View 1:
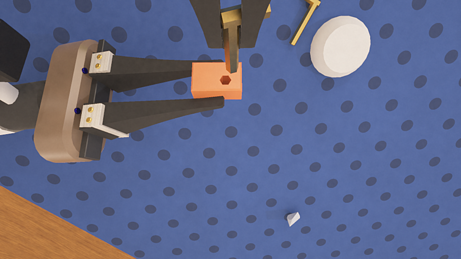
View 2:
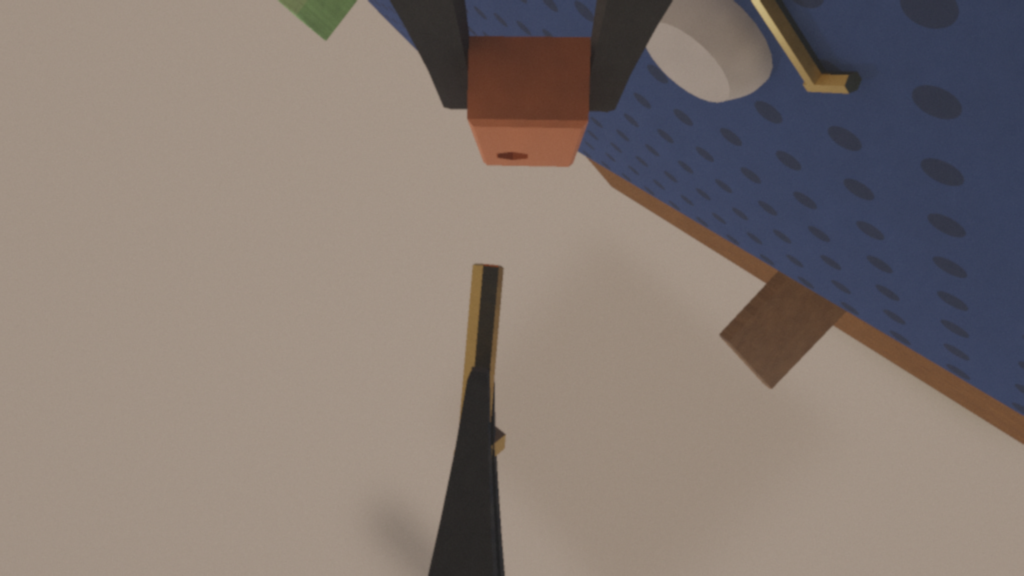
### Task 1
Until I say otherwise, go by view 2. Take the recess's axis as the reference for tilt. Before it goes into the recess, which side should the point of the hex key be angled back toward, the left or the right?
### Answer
It should be angled back toward the left.
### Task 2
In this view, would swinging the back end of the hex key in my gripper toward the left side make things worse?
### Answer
Yes
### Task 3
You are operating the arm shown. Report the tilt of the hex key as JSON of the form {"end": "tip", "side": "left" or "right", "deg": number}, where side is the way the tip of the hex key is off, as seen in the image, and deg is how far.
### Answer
{"end": "tip", "side": "right", "deg": 3}
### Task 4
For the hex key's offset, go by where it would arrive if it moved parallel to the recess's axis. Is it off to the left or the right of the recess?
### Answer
left
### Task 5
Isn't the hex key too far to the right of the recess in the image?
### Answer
No
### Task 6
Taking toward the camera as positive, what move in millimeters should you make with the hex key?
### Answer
5.1 mm
